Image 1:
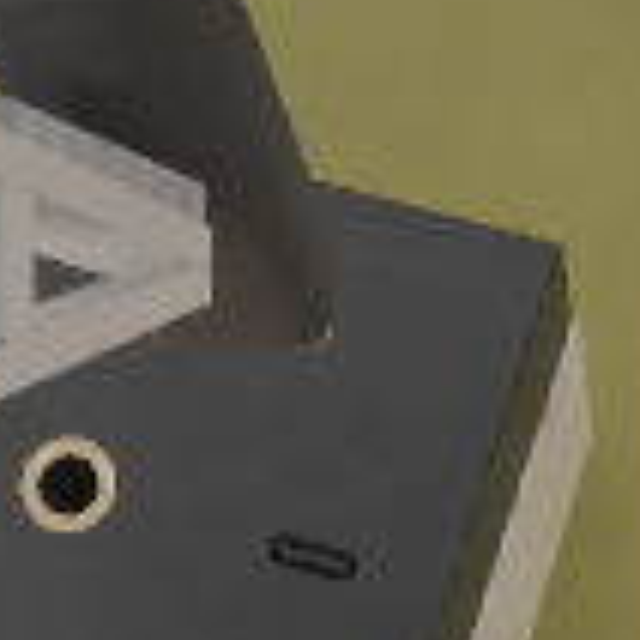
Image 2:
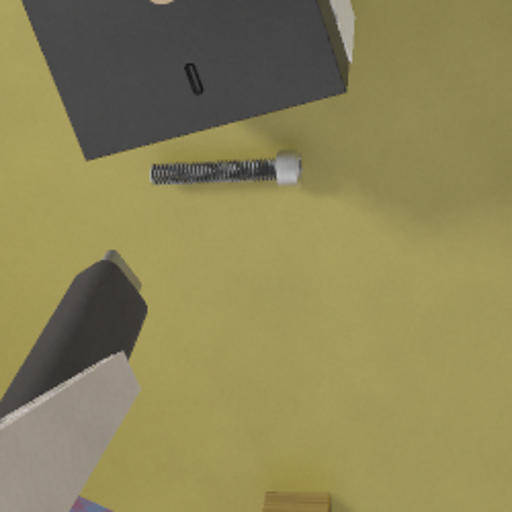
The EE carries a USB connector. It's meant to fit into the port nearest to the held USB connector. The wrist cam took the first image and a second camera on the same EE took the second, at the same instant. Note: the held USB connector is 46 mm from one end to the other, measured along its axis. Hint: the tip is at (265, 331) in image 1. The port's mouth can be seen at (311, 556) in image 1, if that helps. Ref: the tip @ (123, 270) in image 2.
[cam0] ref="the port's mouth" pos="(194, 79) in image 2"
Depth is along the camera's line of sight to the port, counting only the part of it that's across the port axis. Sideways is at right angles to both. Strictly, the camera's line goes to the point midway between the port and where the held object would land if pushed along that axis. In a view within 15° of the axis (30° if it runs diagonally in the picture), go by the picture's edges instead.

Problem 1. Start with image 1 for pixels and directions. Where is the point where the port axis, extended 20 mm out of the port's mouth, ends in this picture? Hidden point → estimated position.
(276, 509)
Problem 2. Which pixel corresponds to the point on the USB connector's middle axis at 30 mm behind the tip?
(153, 109)
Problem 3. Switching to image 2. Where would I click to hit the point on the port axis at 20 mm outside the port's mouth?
(174, 109)
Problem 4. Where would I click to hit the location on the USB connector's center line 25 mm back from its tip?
(72, 374)
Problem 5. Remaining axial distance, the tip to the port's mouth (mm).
71 mm
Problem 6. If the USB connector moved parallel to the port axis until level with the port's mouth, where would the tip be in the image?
(212, 106)
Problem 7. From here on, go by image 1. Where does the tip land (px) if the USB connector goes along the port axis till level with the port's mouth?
(397, 559)
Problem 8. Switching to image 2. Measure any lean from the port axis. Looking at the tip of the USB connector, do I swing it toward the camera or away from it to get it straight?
Toward
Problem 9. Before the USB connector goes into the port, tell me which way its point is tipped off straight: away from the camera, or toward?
Away
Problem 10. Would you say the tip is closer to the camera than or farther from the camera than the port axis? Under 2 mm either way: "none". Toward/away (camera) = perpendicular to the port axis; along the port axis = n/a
Farther
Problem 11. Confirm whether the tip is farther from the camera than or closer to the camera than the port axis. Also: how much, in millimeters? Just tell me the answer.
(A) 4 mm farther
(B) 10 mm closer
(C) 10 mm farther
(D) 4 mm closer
A
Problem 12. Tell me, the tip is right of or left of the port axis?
Right
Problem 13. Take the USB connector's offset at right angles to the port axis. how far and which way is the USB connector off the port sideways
7 mm right
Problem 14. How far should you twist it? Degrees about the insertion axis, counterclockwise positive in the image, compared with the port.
-17
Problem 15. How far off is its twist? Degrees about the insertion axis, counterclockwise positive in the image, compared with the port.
+17
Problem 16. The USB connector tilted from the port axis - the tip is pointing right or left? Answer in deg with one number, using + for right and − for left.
-1
